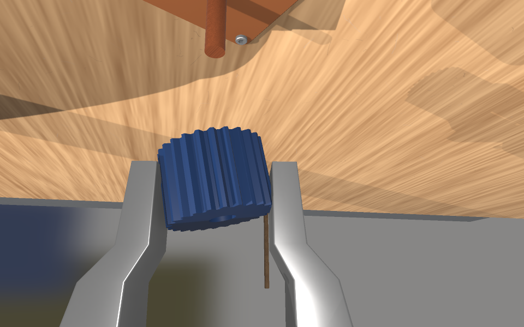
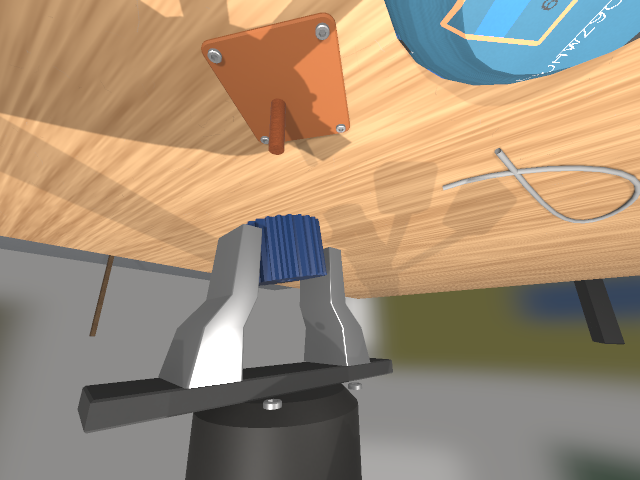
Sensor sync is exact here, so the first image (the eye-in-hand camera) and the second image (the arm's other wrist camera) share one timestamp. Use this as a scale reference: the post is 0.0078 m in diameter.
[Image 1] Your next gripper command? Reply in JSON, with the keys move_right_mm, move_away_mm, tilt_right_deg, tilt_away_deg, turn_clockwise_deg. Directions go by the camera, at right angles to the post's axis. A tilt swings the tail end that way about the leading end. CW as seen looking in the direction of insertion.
{"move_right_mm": 0.1, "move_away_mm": 5.0, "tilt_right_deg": -11, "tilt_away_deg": 1, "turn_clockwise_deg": 0}
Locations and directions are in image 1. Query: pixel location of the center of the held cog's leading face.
(210,149)
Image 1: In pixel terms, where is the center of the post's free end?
(214,52)
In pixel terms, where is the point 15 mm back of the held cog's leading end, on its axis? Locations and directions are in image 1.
(218,192)
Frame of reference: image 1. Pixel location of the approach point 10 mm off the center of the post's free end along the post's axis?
(213,74)
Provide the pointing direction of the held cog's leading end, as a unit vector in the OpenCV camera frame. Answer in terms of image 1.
[-0.20, -0.93, 0.29]
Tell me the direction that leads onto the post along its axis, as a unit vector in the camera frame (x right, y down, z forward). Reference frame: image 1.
[-0.01, -0.95, 0.32]
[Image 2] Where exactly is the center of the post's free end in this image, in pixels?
(276,149)
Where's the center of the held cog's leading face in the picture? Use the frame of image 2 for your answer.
(279,226)
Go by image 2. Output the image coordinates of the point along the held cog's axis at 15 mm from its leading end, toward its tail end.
(284,260)
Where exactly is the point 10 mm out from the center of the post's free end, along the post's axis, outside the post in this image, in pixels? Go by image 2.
(275,167)
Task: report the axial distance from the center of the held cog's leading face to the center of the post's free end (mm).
41
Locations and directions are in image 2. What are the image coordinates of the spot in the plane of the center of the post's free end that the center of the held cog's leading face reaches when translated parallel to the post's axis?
(283,145)
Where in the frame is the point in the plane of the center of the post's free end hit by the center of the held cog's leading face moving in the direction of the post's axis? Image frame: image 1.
(214,43)
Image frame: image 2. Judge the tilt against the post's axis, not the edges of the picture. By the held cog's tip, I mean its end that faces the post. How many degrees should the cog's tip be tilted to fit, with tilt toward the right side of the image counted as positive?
9°
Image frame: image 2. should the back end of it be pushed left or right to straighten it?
left
